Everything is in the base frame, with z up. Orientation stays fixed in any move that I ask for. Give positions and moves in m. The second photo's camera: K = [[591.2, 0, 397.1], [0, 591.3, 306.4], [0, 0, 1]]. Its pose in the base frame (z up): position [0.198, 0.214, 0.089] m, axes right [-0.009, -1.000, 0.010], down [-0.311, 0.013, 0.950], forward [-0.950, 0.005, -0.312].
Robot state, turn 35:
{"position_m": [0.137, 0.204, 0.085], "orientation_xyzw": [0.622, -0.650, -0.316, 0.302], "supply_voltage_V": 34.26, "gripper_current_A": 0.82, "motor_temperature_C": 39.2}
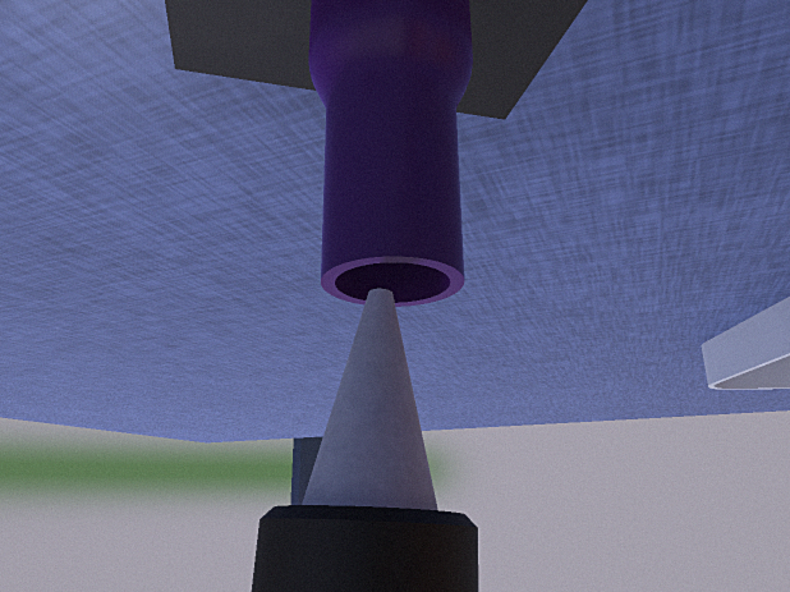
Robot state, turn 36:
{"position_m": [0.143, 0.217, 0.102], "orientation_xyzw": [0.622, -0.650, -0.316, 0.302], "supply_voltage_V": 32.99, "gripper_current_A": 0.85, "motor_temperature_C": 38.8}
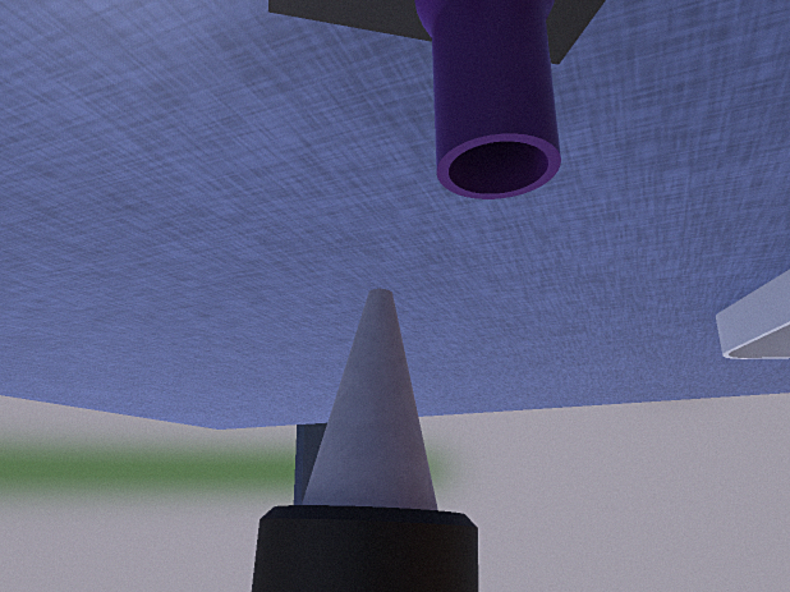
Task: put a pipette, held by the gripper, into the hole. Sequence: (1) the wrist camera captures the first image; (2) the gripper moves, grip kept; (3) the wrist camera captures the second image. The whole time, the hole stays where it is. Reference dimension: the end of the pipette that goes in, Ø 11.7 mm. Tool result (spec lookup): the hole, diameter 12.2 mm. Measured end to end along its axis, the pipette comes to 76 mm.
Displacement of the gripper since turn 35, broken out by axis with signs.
[0.006, 0.013, 0.017]
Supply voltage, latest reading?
32.99 V
